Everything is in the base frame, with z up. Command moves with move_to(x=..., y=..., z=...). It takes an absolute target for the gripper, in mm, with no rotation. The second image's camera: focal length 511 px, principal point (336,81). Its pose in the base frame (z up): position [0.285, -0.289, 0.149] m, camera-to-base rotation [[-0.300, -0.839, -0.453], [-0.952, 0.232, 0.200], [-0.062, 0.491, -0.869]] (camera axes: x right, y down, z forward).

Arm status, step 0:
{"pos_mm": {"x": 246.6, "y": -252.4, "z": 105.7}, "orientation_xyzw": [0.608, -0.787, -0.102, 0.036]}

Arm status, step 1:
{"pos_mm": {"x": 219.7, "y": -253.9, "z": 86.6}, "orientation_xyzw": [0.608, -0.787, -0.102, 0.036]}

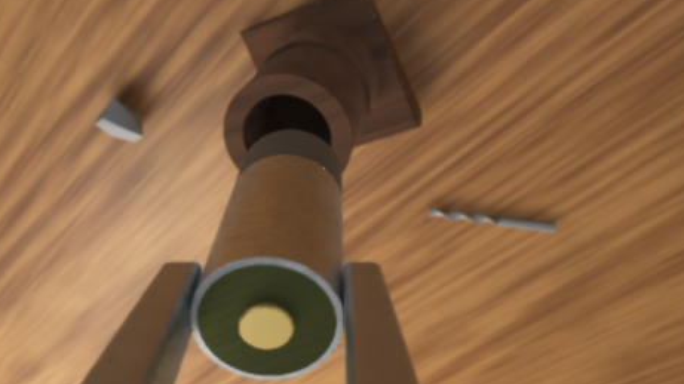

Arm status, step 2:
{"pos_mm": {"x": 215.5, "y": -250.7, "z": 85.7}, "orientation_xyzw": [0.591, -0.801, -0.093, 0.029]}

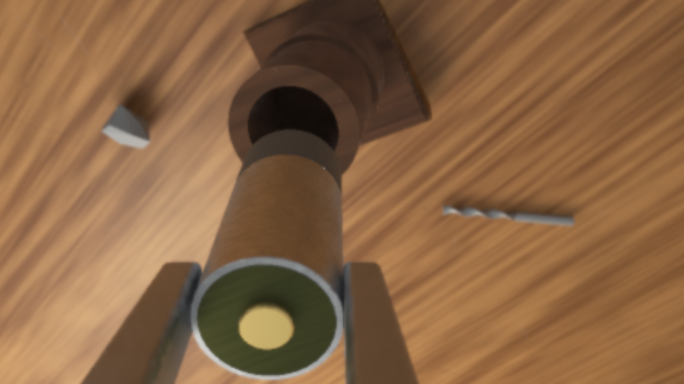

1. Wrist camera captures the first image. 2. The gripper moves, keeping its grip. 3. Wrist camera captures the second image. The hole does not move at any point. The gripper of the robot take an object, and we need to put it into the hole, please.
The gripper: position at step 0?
{"x": 246.6, "y": -252.4, "z": 105.7}
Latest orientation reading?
[0.591, -0.801, -0.093, 0.029]
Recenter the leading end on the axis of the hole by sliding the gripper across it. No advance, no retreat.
move_to(x=221.7, y=-248.5, z=84.1)
